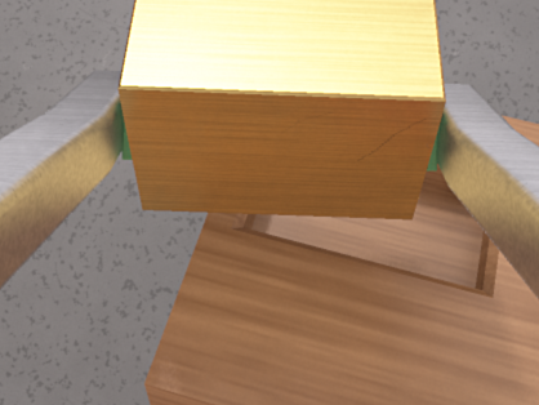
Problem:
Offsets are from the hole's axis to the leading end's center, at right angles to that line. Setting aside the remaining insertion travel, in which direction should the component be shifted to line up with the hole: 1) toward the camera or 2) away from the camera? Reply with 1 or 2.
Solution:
2

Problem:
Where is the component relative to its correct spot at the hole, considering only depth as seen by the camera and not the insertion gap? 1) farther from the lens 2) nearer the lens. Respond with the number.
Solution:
2

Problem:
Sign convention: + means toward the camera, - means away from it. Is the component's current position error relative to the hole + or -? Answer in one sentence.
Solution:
The error is +.

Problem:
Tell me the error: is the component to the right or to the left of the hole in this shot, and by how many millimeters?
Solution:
To the left, 20.6 millimeters

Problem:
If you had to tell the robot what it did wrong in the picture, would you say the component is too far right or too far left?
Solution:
I'd say it's too far left.

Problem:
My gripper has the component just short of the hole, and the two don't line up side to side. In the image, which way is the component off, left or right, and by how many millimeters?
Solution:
Left, 20.6 mm

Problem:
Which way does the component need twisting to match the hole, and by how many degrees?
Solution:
Clockwise, 13.8°
